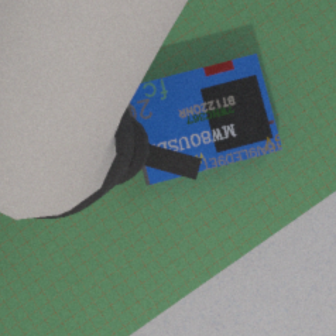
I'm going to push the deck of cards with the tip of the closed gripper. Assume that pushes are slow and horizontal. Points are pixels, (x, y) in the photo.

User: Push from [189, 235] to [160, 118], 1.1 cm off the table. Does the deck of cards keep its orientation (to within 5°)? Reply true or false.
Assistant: false

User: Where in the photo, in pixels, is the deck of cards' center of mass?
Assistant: [202, 118]

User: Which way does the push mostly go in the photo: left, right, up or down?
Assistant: up
